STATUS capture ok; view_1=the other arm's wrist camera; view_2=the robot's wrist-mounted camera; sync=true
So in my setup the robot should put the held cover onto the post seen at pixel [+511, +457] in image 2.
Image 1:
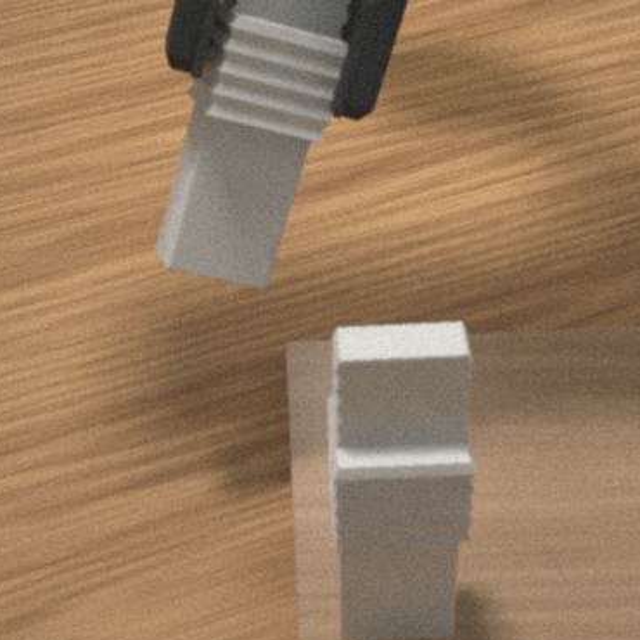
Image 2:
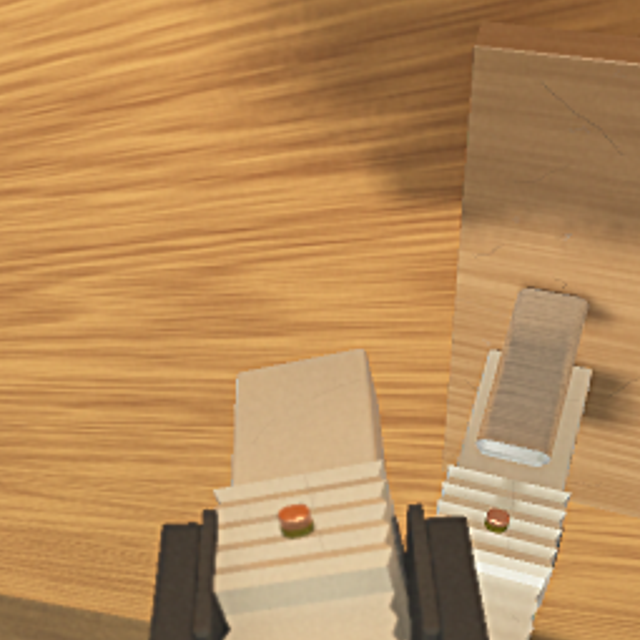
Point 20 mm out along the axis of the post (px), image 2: (472, 602)
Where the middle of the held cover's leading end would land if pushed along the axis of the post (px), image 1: (213, 306)
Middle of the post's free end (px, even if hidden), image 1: (385, 377)
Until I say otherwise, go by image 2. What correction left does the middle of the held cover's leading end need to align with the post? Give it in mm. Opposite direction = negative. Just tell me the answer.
-25.2
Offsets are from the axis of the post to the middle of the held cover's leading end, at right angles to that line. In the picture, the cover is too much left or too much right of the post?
Too much left
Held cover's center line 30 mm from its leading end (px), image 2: (314, 586)
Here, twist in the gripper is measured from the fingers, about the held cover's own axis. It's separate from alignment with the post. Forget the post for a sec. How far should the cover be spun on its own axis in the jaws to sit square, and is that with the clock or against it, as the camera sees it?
11 degrees with the clock
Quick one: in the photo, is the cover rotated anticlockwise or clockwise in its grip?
It's rotated anticlockwise in its grip.
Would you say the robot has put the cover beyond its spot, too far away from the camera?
No
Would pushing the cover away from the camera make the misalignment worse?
No
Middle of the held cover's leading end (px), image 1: (210, 269)
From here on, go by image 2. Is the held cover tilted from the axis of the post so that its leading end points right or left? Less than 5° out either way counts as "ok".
Left
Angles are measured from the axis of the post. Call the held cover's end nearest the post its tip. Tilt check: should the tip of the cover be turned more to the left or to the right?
right
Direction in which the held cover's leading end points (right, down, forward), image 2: [0.06, -0.67, 0.74]
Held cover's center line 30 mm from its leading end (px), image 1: (270, 58)
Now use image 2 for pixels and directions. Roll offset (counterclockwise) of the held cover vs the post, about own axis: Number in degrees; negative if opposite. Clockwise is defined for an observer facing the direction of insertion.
11
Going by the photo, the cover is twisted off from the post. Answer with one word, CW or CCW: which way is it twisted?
CCW
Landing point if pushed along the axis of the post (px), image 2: (324, 343)
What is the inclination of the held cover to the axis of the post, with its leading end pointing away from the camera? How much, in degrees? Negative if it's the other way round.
24
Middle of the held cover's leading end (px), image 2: (308, 389)
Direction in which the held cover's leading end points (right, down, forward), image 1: [-0.27, 0.89, 0.36]
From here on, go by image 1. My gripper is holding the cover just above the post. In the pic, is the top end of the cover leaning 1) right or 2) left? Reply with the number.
1
